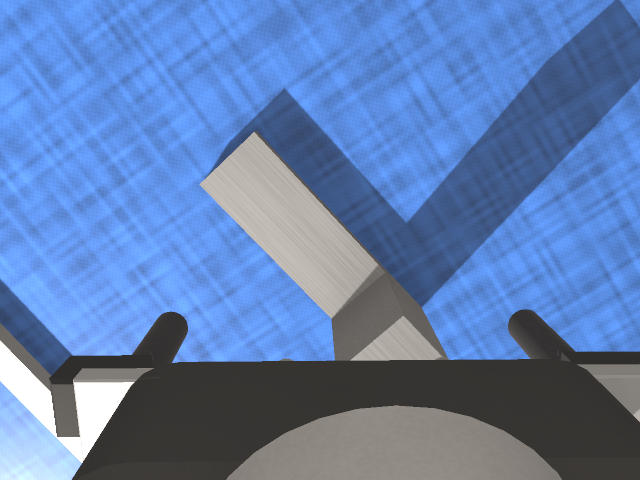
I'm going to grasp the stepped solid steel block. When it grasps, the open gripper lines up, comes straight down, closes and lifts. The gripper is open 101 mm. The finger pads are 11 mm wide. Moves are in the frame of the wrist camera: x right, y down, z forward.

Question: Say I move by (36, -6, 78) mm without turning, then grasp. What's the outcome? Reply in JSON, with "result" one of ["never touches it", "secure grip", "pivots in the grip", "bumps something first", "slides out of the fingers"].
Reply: {"result": "slides out of the fingers"}
